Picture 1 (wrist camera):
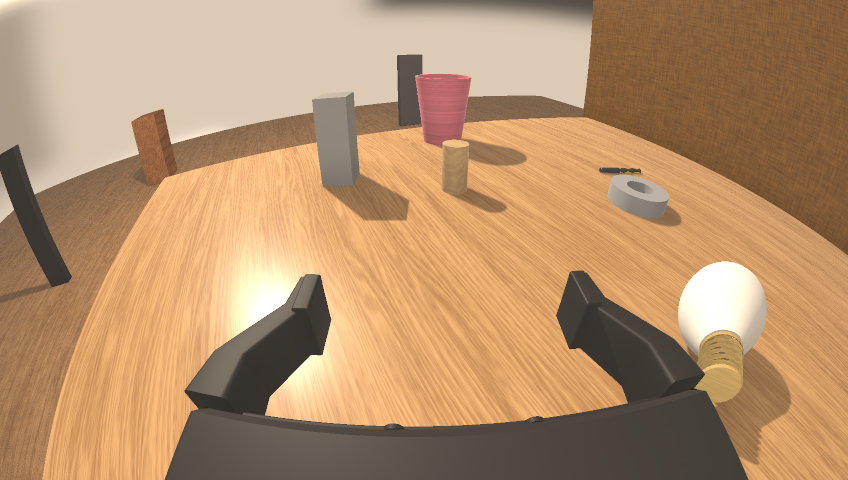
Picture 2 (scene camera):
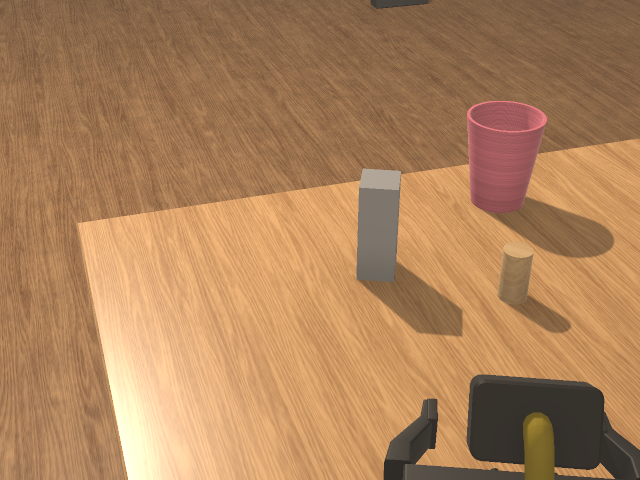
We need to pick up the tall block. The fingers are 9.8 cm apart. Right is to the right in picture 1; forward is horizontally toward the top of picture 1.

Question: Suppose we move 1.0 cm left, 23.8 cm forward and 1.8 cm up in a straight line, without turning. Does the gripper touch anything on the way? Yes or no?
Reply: No
